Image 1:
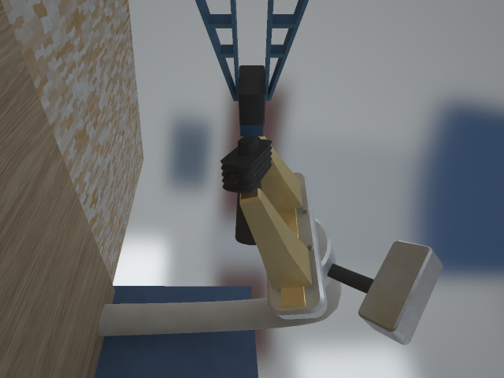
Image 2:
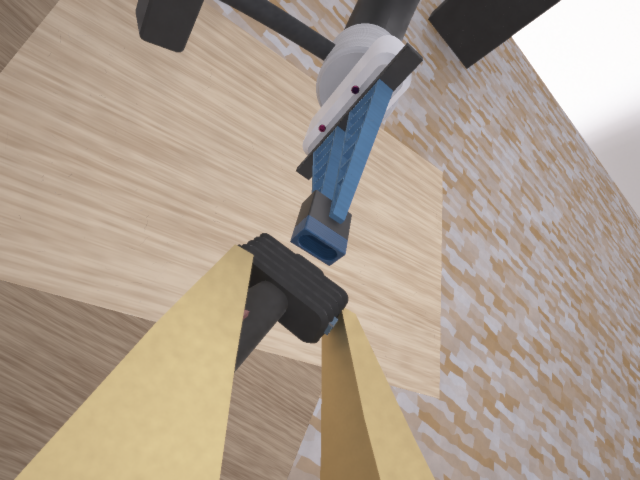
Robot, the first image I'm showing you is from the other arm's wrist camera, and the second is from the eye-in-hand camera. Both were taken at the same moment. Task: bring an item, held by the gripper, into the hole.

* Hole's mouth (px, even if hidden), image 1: [251, 122]
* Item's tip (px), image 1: [248, 138]
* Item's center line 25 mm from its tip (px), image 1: [249, 178]
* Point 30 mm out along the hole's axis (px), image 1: [251, 159]
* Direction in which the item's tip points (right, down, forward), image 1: [-0.03, -0.88, -0.47]
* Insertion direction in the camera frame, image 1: [0.00, -0.56, -0.83]
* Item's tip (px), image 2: [307, 268]
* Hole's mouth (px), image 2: [317, 248]
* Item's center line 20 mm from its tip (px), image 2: [278, 292]
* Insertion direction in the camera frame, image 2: [0.17, -0.71, 0.68]
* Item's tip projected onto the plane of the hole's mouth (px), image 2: [312, 249]
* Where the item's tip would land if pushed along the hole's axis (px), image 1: [247, 124]

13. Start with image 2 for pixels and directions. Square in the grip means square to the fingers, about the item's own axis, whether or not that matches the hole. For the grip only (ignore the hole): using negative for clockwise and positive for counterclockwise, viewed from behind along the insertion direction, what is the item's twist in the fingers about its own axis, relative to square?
19°

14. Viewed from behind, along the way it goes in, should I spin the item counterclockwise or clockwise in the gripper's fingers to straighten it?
clockwise

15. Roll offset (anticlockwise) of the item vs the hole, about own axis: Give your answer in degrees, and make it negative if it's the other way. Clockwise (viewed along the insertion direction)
+20

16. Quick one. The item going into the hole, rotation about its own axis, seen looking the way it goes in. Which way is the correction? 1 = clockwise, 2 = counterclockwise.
1

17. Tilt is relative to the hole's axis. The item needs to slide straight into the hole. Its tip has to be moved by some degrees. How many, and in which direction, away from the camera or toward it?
15 degrees, toward the camera.

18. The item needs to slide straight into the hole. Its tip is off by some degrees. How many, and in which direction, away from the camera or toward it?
15 degrees, away from the camera.

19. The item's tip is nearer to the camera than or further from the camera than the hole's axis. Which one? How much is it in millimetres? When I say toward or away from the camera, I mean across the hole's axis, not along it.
1.4 mm further

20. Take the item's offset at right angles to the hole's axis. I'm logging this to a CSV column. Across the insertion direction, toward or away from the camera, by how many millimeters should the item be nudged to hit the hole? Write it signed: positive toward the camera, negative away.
1.4

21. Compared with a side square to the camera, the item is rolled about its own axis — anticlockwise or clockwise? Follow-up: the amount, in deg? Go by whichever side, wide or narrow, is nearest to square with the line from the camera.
19 degrees anticlockwise

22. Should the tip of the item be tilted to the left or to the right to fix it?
The tip should be tilted to the left.

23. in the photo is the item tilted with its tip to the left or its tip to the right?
right

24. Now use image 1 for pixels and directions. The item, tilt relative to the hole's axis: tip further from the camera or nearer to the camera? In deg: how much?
28 degrees further
